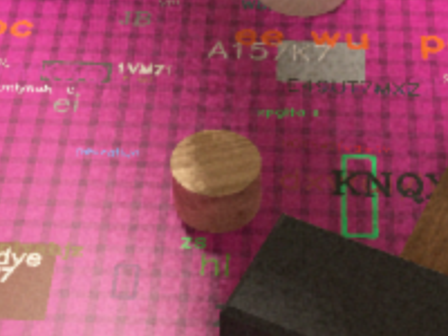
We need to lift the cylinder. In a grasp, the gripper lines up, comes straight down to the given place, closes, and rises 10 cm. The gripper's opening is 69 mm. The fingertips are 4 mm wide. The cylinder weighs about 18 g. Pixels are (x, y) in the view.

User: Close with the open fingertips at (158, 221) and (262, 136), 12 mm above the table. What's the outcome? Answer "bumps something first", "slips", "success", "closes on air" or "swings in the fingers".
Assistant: success
